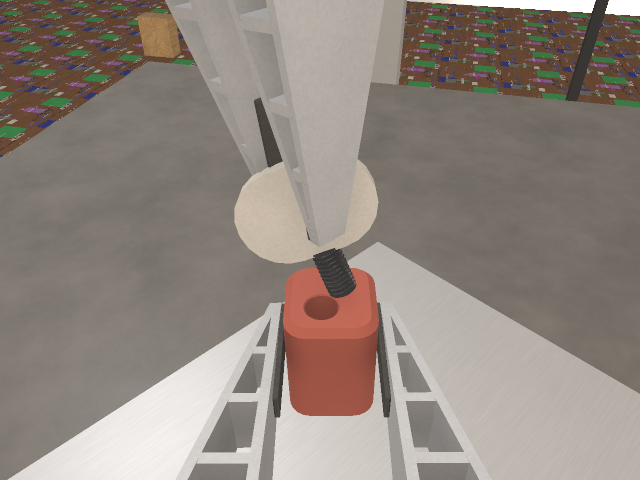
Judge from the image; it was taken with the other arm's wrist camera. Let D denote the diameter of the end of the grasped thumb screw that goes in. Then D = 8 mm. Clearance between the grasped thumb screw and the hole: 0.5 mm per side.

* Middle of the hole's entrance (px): [321, 306]
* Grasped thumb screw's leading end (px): [343, 289]
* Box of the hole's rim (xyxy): [304, 294, 338, 319]
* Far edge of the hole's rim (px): [321, 294]
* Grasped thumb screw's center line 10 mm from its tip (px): [329, 258]
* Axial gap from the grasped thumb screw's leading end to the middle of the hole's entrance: 2.9 mm
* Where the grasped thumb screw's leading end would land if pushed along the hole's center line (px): [343, 297]
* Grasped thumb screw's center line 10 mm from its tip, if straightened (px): [343, 260]
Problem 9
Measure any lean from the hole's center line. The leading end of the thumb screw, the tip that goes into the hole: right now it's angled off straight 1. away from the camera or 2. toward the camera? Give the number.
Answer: 2
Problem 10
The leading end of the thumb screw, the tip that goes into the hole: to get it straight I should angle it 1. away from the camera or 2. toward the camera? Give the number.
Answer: 1
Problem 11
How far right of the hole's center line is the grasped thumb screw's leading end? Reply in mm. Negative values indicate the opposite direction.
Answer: 5.7
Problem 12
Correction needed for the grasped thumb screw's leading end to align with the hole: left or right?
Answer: Left
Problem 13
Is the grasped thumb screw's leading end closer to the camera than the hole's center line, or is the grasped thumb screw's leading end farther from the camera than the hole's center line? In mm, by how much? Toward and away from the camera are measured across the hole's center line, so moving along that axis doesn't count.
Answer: Farther, 3.6 mm
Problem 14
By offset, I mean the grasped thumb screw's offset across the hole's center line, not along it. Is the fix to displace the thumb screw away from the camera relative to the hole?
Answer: No
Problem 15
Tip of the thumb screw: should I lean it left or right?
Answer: Left.
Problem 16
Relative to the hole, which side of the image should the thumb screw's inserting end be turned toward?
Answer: Left
